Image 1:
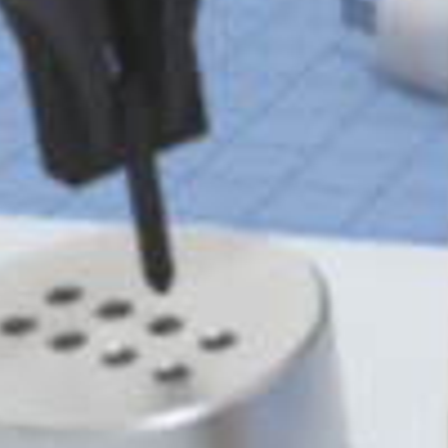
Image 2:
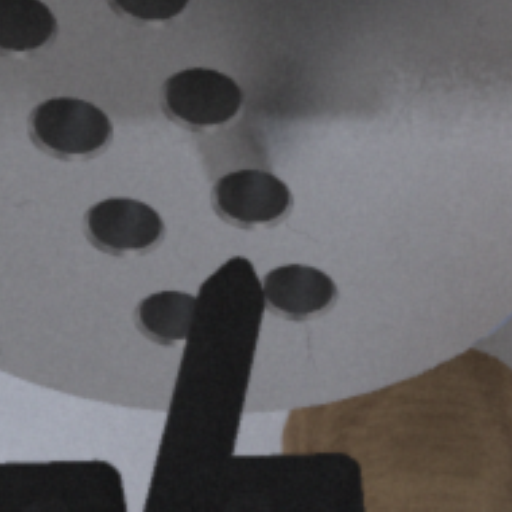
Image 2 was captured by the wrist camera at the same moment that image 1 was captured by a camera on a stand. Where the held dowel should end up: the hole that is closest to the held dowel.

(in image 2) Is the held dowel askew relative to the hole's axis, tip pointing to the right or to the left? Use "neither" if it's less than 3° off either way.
neither

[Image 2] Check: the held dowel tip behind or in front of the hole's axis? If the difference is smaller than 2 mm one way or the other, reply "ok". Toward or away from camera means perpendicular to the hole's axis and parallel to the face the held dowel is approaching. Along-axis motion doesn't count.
ok

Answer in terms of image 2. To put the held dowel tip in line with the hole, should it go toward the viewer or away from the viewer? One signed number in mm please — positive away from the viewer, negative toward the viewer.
-0.8

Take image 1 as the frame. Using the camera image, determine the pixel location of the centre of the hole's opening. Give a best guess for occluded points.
(165, 325)

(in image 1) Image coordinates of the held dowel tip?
(162, 293)

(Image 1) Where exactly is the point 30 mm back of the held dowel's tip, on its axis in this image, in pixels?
(130, 103)

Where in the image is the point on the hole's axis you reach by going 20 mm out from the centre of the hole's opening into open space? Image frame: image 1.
(143, 198)

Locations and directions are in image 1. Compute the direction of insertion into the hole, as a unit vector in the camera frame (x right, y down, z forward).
[0.18, 0.89, 0.43]

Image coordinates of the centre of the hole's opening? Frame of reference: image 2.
(251, 200)

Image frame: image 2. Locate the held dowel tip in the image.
(239, 265)

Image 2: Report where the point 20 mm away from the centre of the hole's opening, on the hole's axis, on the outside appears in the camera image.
(199, 430)

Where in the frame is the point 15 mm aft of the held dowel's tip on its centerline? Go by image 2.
(196, 449)

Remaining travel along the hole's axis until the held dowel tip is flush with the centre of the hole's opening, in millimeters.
5.4 mm

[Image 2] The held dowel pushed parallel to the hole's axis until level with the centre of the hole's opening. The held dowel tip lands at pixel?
(252, 209)

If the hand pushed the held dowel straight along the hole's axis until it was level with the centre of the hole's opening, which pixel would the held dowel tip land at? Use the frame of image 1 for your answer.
(168, 327)
